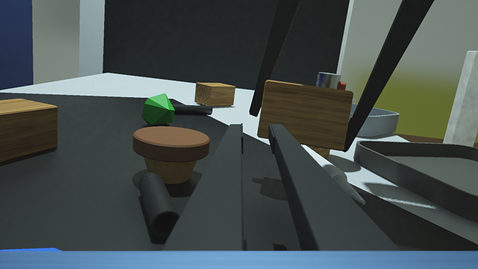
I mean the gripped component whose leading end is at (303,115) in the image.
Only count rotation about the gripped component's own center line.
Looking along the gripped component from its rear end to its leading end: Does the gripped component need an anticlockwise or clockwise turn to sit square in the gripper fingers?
anticlockwise
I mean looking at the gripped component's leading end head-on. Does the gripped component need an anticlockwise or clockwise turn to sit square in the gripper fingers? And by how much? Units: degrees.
clockwise, 13°
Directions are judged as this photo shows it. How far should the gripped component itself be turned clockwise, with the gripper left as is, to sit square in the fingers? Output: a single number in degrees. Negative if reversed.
13
